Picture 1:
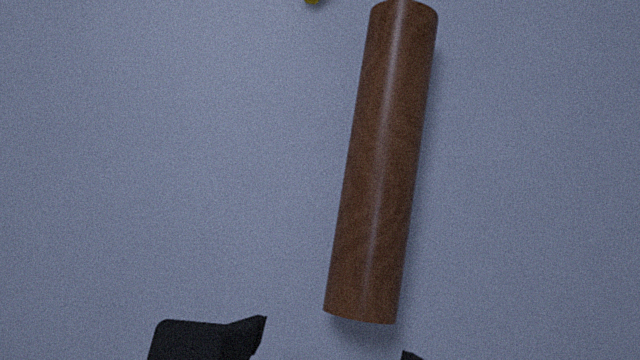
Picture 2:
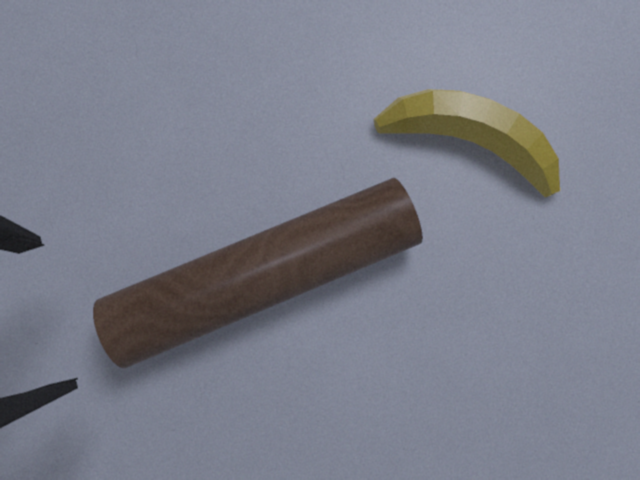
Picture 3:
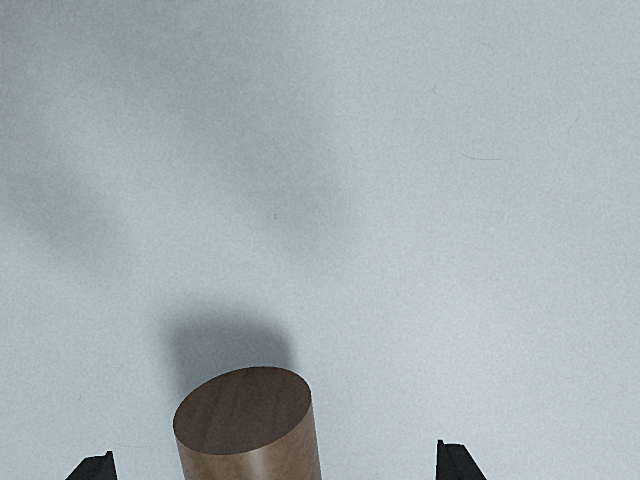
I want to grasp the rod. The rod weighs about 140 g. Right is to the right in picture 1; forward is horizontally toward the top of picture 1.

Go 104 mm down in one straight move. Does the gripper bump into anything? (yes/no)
yes
